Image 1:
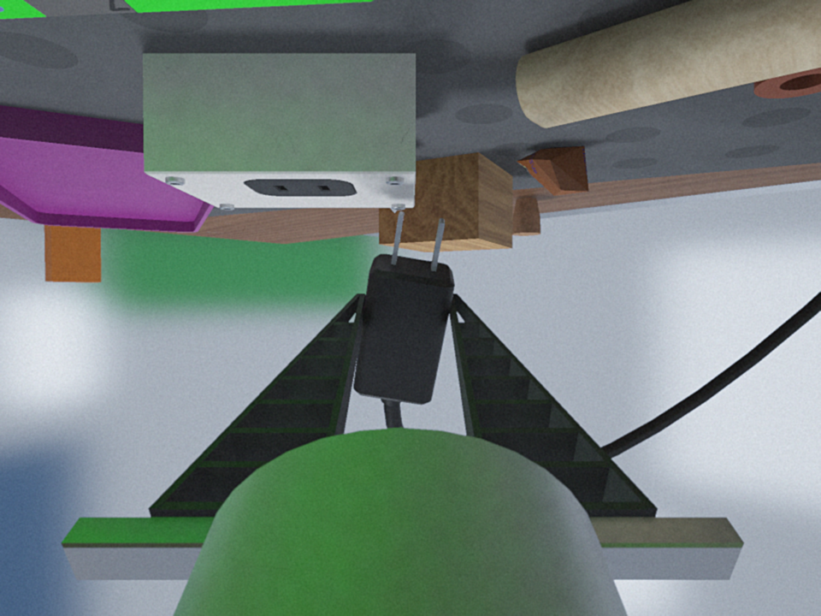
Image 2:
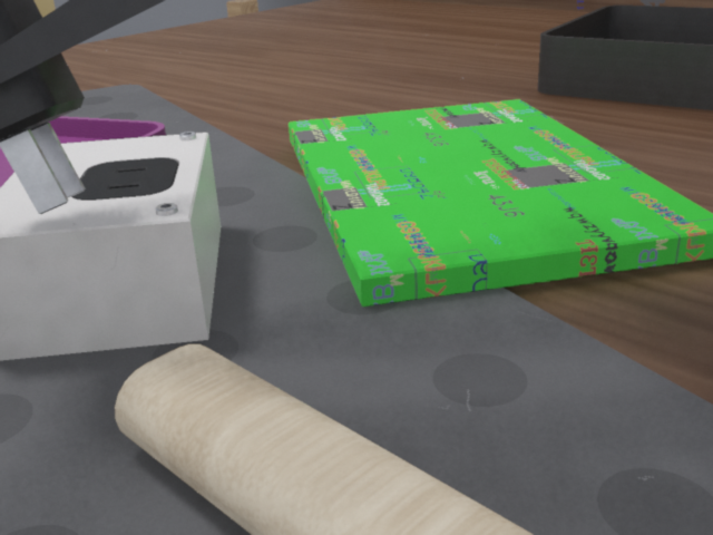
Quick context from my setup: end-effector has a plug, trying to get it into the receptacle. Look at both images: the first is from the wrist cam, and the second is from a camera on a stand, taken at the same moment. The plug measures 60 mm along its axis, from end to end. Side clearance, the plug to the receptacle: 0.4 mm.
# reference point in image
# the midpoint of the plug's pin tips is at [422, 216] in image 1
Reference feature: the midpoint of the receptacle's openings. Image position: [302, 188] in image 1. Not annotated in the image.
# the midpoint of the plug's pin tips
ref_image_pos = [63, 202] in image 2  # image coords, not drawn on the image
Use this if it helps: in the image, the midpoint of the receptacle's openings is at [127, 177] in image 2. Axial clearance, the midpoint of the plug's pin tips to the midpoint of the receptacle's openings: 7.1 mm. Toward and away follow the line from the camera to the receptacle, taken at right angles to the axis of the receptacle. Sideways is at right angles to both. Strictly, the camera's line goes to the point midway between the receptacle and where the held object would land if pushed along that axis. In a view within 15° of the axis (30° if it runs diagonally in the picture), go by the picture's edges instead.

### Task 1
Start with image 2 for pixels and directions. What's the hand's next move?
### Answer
Tilt the plug's back end 16° right and 14° closer to the camera, pivoting on its tip. Shift the plug 14.9 mm right and 32.5 mm farther from the camera. Then push it straight in.

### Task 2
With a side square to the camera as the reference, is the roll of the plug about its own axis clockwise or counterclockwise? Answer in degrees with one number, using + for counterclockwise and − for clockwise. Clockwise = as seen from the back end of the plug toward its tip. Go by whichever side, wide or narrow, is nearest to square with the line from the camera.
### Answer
-19
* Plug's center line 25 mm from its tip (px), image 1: [409, 292]
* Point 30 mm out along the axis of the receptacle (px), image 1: [303, 290]
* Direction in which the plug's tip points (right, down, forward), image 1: [0.16, -0.92, -0.35]
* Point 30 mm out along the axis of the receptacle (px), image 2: [105, 57]
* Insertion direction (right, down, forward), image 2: [0.05, 0.90, 0.44]
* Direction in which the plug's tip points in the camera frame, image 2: [0.39, 0.87, 0.29]
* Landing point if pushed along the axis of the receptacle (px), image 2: [70, 233]
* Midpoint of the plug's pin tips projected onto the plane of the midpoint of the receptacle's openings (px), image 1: [422, 193]

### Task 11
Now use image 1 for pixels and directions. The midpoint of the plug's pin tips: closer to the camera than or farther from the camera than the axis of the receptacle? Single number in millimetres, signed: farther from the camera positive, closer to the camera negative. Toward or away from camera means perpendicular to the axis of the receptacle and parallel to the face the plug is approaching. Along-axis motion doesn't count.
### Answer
3.5

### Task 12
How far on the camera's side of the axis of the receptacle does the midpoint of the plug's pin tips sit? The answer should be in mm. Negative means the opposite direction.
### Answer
-3.5

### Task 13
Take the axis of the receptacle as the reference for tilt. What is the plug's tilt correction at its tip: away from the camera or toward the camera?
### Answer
The tip needs 20° away from the camera.

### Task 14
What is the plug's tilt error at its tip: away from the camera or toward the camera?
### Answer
The tip is off by 20° toward the camera.
